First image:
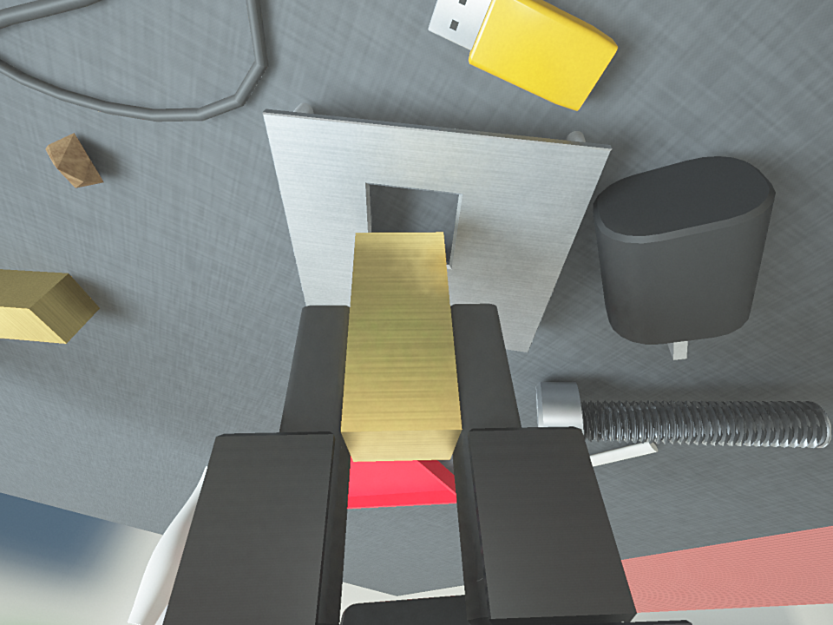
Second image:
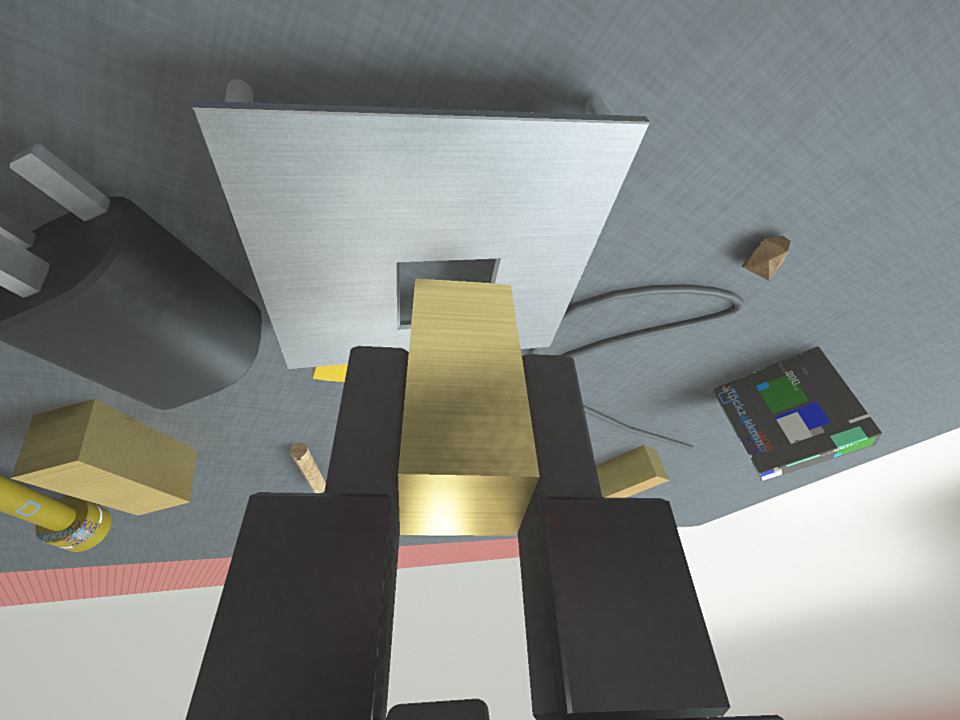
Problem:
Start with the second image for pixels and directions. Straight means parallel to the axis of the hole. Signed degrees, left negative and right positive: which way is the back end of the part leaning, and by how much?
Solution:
-8°
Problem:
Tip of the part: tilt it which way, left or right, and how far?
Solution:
8° to the left
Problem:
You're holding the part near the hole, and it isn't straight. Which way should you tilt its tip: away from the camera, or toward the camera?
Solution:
toward
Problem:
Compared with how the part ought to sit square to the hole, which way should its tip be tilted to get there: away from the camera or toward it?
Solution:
Toward it
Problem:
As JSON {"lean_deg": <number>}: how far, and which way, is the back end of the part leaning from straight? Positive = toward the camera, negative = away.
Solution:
{"lean_deg": 12}
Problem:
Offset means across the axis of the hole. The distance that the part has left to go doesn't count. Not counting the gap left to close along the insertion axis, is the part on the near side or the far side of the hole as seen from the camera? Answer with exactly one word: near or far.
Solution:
near
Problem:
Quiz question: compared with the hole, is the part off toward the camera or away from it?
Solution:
Toward it
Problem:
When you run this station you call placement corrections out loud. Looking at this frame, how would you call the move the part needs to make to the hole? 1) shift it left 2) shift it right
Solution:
1
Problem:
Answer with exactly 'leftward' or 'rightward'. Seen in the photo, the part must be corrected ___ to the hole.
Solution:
leftward
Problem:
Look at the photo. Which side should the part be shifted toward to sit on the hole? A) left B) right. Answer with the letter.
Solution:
A
